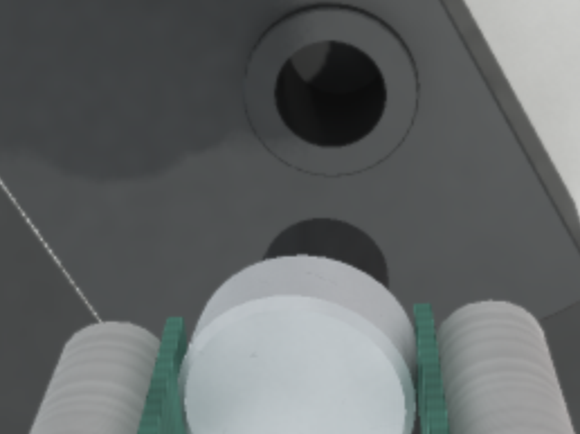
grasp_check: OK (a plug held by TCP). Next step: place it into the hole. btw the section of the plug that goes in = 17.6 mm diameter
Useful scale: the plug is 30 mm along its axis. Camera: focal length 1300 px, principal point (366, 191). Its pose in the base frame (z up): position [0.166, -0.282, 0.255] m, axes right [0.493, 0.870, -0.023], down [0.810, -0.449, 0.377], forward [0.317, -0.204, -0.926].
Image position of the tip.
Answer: (324, 276)

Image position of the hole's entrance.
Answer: (330, 95)

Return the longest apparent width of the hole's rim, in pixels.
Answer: 112 px

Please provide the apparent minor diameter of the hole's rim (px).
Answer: 106 px

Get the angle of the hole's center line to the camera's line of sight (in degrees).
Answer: 18 deg

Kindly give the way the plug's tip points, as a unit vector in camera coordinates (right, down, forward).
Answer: [0.07, -0.38, 0.92]

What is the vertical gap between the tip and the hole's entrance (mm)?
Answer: 58.0 mm

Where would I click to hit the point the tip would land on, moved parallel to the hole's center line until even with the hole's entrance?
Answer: (343, 122)

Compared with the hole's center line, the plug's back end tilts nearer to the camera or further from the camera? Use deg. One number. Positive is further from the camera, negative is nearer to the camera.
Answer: 1

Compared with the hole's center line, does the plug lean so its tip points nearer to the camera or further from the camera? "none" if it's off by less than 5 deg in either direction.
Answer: none

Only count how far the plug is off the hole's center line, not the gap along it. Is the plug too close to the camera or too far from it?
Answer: Too far

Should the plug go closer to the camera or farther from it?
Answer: Closer

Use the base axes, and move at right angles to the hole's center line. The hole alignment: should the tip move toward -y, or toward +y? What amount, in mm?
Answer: +y, 0.5 mm

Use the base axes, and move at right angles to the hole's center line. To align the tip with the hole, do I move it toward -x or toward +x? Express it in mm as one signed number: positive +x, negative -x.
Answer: -5.1

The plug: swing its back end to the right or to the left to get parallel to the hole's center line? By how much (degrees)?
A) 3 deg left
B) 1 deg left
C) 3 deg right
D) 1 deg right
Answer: C

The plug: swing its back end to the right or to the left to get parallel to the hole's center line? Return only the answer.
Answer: right

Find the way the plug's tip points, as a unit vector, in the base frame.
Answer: [0.02, 0.05, -1.00]

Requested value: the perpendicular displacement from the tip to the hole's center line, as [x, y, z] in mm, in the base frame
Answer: [-5.1, 0.5, 0.0]

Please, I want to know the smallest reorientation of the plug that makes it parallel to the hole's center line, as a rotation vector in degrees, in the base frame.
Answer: [-3, 1, 0]
